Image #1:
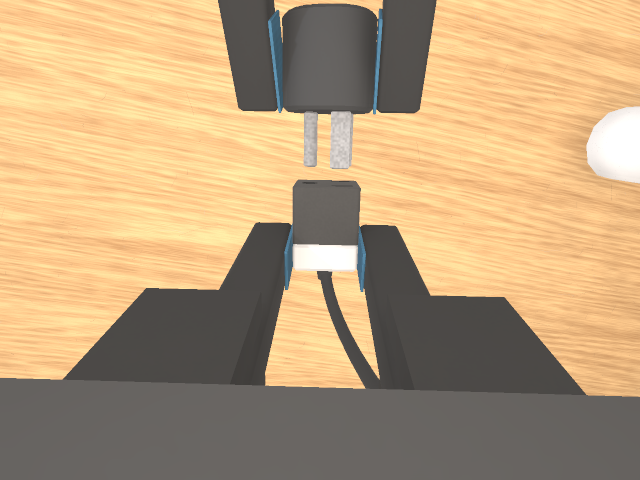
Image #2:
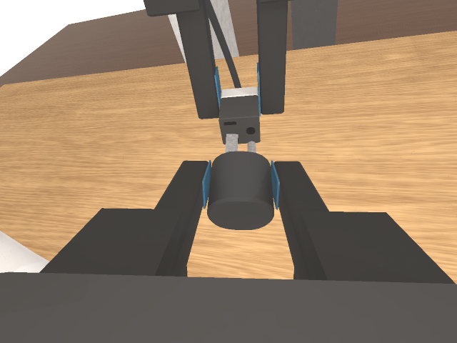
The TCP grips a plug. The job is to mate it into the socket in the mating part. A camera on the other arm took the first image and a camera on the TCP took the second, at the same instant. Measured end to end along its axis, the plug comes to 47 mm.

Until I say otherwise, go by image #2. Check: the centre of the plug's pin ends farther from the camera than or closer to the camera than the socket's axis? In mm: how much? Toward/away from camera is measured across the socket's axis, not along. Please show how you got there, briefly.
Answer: Image #2: tip at (241, 143), socket at (240, 131)
Image #1: tip at (326, 166), socket at (326, 183)
Let g be the gap along the axis, d the offset away from image #2's camera, and s the offset to the right in image #2
s ≈ 0.5 mm
In image #2 it looks 6.5 mm out along the axis: 0.66 g + 0.75 d = 6.5
In image #1 it looks 5.7 mm out along the axis: 0.99 g + 0.12 d + 0.01 s = 5.7
Solving: g = 5.3 mm, d = 4.0 mm
Final answer: 4.0 mm farther
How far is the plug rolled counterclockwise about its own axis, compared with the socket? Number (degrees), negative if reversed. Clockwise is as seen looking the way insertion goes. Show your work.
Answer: Across its tip, its midline runs from (226, 142) to (255, 143)
Matched to the socket, that would run from (226, 144) to (255, 142)
So it's rolled about 8° clockwise
Final answer: -8
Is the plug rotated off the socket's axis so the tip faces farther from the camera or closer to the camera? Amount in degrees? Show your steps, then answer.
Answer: If it were straight, the plug would be seen about 44° from end-on
It's seen about 44° from end-on
Its tail end leans 44 - 44 = 0°
Final answer: 0°
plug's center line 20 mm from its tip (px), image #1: (328, 107)
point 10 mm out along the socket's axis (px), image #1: (327, 153)
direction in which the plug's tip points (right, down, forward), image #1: [-0.02, 0.96, 0.27]
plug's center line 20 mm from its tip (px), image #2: (240, 170)
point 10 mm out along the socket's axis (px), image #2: (240, 144)
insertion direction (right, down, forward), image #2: [0.04, -0.77, 0.64]
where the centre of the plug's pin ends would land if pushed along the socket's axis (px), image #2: (241, 136)
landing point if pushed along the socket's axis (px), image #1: (326, 181)
